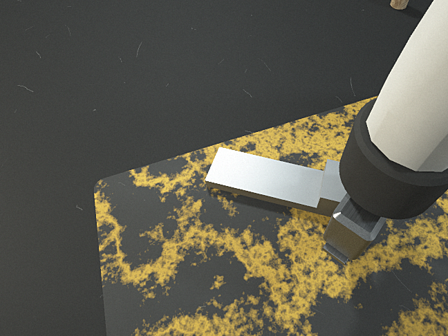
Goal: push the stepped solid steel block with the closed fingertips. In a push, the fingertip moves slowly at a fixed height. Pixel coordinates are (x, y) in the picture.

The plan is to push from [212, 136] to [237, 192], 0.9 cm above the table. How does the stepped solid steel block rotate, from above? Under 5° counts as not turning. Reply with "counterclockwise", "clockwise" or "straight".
counterclockwise
